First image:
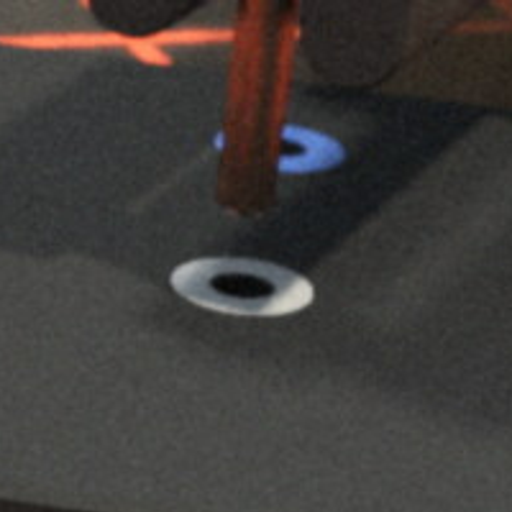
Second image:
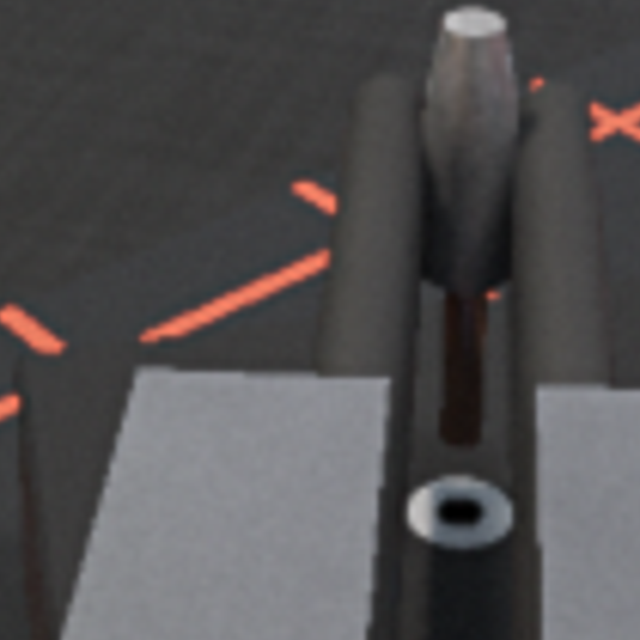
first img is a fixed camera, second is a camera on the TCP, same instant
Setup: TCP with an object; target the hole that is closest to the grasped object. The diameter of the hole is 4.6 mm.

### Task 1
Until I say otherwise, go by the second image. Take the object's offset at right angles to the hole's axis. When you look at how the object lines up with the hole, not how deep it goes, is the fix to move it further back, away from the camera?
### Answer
No

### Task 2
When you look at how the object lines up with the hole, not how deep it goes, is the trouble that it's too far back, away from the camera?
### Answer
Yes
